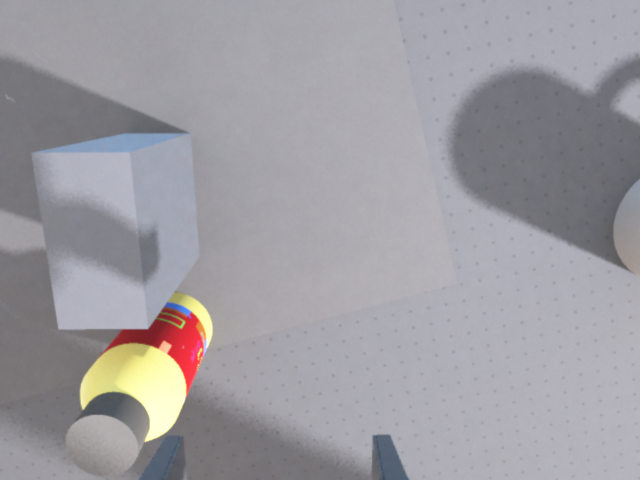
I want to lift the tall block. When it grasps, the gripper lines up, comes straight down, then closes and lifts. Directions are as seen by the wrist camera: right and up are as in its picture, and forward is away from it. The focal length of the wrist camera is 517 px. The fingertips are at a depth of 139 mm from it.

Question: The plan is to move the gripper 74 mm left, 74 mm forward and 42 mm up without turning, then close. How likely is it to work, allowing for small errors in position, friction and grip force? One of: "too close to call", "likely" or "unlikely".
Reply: likely

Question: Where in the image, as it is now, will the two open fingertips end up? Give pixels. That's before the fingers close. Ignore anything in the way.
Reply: (52, 280) and (174, 279)

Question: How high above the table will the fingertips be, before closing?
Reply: 77 mm

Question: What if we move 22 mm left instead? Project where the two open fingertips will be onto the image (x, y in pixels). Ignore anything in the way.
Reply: (102, 459) and (289, 459)

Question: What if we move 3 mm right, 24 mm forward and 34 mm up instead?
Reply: (216, 319) and (374, 318)

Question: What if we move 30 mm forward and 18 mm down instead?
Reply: (209, 476) and (362, 475)
